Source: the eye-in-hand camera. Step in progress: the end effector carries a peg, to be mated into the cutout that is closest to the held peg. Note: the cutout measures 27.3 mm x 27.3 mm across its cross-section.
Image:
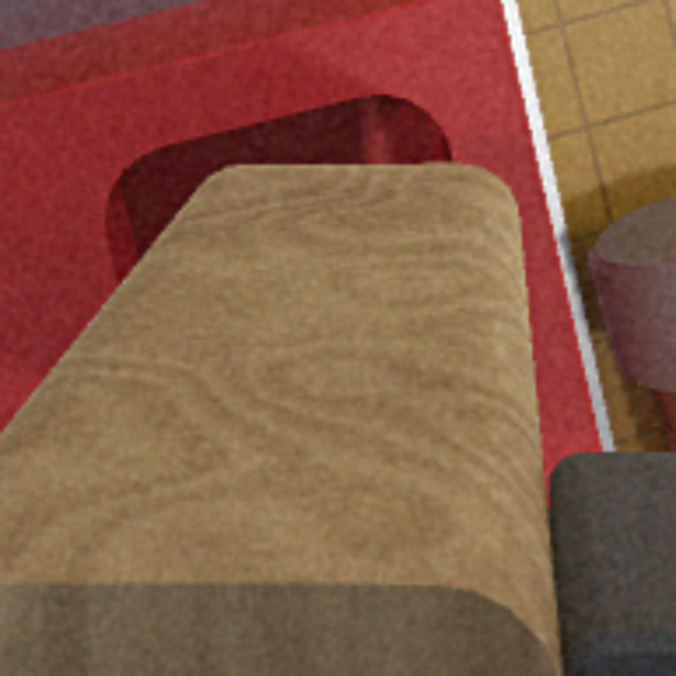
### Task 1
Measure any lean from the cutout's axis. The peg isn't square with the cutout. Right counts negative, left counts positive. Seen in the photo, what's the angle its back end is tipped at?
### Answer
8°
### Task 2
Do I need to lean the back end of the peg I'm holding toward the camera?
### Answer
No.
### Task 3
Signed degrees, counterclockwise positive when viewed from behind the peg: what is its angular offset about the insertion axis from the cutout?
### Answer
-13
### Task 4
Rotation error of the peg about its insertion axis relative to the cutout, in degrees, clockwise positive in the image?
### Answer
+13
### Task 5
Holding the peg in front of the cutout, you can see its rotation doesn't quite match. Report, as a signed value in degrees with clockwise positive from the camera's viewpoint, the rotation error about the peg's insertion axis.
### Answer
+13 degrees
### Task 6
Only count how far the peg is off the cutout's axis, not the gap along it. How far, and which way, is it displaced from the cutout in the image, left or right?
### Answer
3 mm right
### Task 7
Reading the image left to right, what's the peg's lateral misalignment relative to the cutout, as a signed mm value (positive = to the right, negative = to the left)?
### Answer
+3 mm
